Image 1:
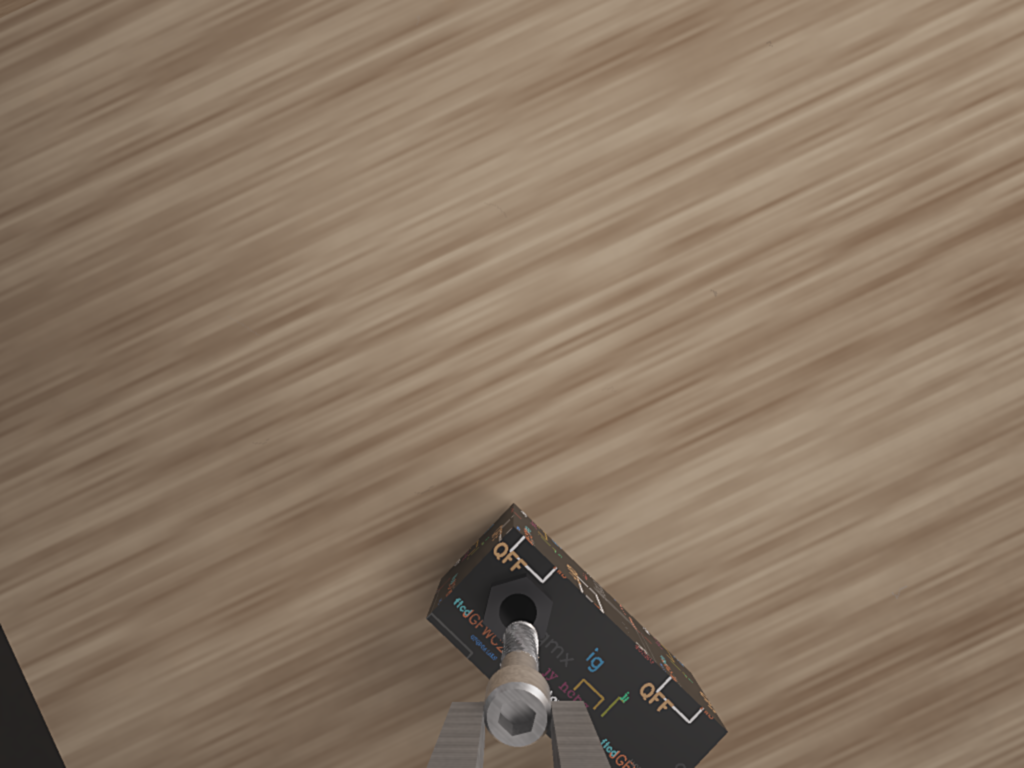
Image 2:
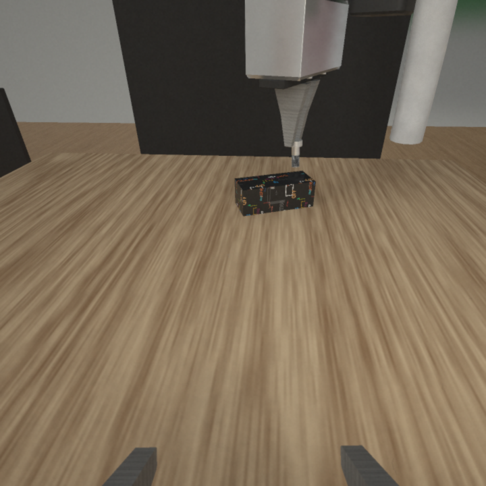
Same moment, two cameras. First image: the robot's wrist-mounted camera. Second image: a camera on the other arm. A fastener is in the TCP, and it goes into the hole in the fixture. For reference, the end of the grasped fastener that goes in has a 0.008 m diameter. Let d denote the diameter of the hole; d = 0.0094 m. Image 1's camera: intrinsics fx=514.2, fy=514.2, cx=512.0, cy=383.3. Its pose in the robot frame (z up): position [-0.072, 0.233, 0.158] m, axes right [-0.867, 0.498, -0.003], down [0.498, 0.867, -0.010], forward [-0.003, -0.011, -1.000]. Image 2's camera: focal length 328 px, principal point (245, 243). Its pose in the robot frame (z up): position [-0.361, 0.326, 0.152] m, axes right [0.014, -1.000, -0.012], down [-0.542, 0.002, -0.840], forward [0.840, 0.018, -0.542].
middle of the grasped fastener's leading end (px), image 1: (520, 636)
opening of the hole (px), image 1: (517, 612)
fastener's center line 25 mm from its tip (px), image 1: (517, 714)
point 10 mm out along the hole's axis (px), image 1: (518, 631)
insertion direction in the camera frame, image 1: [0.00, 0.01, 1.00]
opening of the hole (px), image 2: (296, 175)
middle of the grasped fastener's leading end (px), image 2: (295, 166)
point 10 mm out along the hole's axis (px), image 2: (297, 166)
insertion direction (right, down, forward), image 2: [0.01, 0.84, 0.54]
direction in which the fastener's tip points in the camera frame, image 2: [0.06, 0.88, 0.48]
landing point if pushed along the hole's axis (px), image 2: (294, 175)
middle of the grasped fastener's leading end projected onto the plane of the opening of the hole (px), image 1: (520, 618)

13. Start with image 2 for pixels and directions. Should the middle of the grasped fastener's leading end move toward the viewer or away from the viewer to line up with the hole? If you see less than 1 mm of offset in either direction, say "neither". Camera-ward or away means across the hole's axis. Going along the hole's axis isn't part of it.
neither

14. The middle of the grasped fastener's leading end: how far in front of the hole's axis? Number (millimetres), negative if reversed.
0

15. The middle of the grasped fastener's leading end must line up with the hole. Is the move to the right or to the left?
right

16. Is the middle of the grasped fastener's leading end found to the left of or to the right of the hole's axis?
left

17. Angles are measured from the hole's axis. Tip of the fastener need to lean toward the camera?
No

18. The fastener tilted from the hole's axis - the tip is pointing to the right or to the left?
right

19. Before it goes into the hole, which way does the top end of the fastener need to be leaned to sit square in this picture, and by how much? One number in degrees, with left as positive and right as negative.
-3.3°

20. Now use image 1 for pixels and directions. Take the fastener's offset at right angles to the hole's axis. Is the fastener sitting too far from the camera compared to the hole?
Yes

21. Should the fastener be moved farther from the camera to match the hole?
No
